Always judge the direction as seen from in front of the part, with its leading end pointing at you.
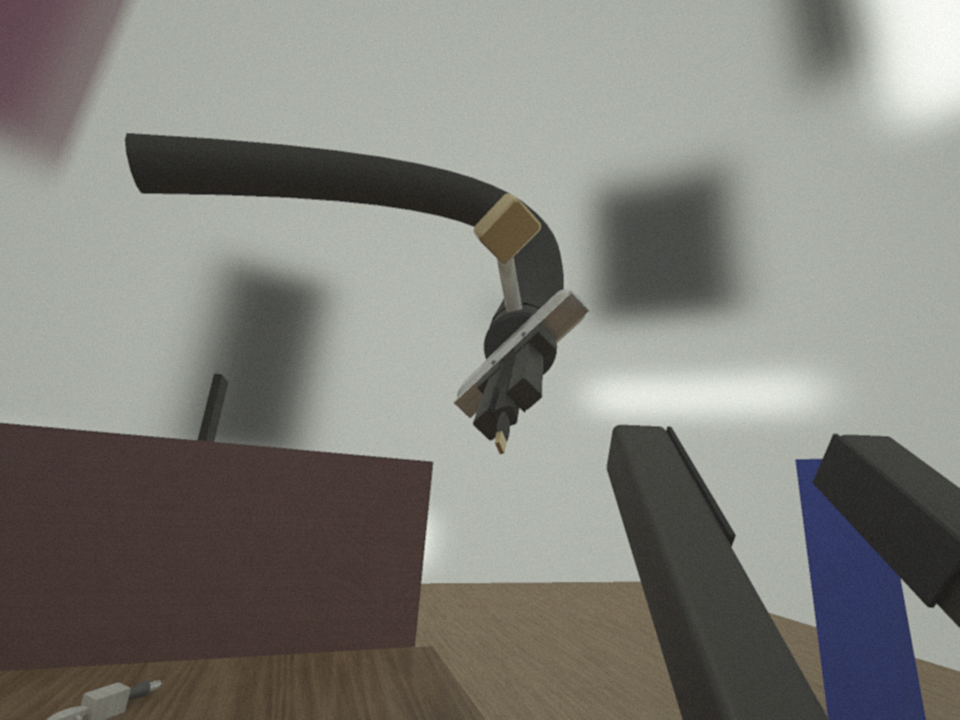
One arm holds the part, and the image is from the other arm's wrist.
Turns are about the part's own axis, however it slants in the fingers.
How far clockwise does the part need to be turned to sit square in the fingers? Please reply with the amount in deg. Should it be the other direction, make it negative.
-23

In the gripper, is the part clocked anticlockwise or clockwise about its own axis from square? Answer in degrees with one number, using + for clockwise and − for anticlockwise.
23
